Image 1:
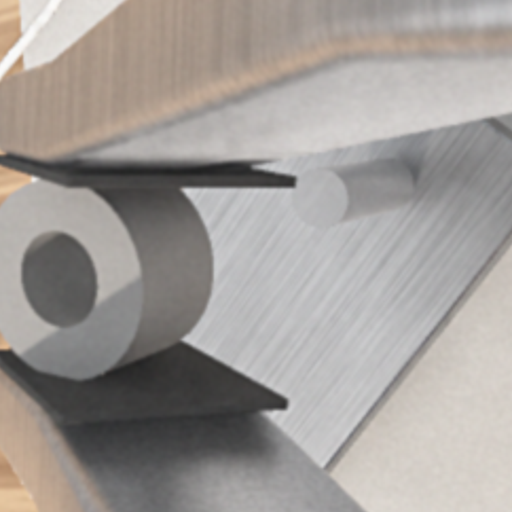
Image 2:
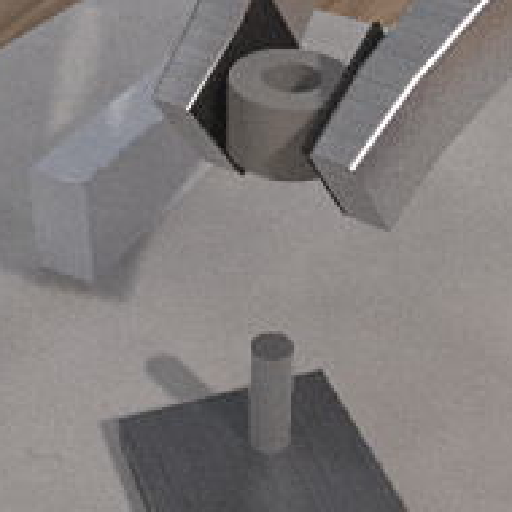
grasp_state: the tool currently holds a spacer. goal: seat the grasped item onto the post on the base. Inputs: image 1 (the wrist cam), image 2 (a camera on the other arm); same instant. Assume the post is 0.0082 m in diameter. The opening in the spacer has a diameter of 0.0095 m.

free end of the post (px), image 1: (319, 198)
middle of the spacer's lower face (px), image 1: (134, 257)
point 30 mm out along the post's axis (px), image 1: (210, 219)
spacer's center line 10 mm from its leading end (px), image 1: (78, 273)
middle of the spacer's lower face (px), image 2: (288, 148)
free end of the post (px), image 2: (271, 346)
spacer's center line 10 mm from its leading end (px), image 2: (291, 95)
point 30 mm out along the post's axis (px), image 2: (275, 213)
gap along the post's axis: 44 mm
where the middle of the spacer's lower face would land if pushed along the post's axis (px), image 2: (281, 354)
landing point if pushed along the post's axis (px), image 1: (311, 217)
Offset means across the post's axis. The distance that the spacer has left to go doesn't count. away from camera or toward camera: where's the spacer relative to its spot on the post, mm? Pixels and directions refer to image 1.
away from camera, 2 mm
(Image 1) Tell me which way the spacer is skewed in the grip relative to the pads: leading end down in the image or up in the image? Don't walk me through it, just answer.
up
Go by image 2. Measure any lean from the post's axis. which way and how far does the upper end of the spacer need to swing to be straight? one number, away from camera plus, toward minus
+2°
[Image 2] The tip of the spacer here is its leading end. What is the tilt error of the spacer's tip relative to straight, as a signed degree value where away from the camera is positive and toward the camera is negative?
+2°
